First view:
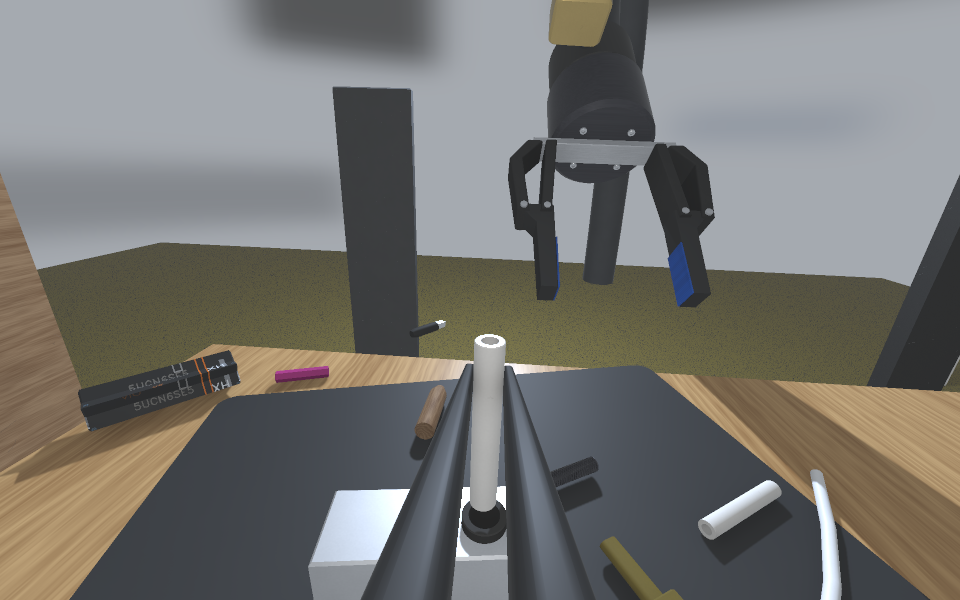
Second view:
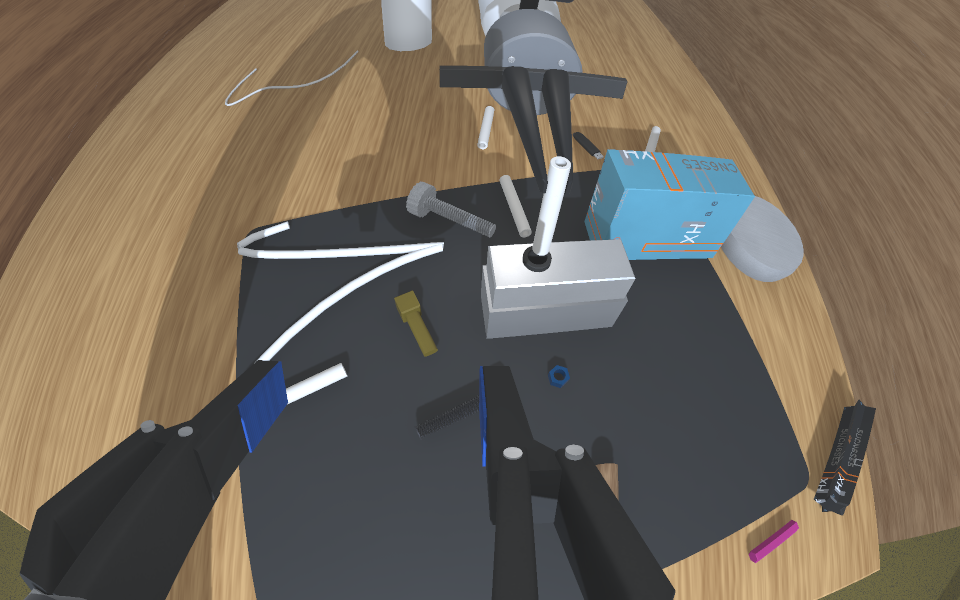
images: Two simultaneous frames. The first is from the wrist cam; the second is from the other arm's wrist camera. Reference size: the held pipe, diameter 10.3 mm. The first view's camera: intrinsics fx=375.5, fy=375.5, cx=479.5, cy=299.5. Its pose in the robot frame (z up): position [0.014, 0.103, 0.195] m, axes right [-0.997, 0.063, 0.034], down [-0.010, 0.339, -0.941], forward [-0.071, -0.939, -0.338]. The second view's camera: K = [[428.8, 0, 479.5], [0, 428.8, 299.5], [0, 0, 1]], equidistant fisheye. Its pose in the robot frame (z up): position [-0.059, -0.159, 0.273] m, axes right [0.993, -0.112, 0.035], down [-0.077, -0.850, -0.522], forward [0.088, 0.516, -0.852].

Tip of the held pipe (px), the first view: [482, 499]
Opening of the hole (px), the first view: [484, 514]
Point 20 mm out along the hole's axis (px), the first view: [486, 474]
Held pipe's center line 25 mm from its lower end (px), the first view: [485, 447]
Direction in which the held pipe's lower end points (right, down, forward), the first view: [-0.03, 0.94, 0.34]
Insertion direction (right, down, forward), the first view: [-0.03, 0.94, 0.34]
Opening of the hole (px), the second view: [537, 256]
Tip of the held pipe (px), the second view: [540, 248]
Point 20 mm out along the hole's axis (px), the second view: [542, 235]
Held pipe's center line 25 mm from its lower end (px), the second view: [547, 221]
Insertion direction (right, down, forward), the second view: [-0.03, 0.52, 0.85]
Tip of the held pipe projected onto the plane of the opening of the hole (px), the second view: [538, 256]
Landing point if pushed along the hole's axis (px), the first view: [482, 514]
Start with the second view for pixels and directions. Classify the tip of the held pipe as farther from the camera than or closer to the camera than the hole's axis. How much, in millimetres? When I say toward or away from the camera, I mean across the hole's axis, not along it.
0.3 mm farther
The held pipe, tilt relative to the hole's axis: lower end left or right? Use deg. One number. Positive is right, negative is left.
0
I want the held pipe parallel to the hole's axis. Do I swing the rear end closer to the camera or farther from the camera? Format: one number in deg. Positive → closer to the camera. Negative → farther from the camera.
0
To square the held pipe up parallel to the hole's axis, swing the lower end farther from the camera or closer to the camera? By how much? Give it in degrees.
0°
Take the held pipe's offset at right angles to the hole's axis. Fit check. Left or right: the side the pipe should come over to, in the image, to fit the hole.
Left
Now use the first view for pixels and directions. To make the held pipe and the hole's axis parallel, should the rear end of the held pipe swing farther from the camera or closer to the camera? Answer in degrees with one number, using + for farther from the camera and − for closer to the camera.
0
